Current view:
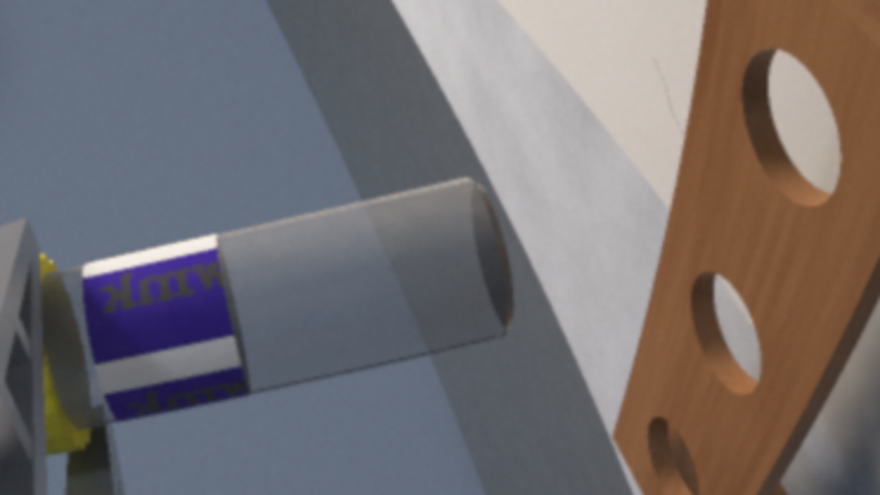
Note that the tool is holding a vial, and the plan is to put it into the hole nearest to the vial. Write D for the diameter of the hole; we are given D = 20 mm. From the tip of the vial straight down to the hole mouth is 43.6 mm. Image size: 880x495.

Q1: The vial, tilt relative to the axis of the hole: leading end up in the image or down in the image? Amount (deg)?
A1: 7° down
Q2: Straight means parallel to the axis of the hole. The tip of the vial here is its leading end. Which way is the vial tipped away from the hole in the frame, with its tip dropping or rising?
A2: dropping
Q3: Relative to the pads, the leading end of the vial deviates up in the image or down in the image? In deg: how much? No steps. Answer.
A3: 3° down
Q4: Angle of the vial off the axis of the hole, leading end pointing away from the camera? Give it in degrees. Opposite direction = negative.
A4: -5
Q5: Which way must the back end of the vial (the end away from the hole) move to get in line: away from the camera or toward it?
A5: Toward it
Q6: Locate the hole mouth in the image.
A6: [789, 128]
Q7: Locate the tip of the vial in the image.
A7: [492, 256]
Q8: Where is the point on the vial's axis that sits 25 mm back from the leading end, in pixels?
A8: [277, 305]
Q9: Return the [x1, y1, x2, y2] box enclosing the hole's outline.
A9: [742, 48, 840, 205]
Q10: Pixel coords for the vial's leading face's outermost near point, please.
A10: [506, 249]
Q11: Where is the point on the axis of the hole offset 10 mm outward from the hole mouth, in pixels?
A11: [729, 152]
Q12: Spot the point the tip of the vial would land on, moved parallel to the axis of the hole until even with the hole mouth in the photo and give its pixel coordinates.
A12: [788, 137]
